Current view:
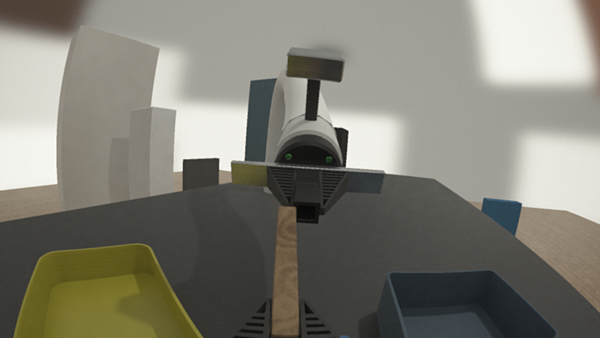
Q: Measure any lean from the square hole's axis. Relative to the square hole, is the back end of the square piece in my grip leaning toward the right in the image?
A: Yes

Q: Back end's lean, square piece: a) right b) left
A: a

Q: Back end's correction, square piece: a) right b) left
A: b

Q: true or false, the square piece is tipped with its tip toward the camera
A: true

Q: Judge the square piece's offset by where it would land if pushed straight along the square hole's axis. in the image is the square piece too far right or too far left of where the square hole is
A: too far left

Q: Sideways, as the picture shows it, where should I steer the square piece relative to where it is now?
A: Further right
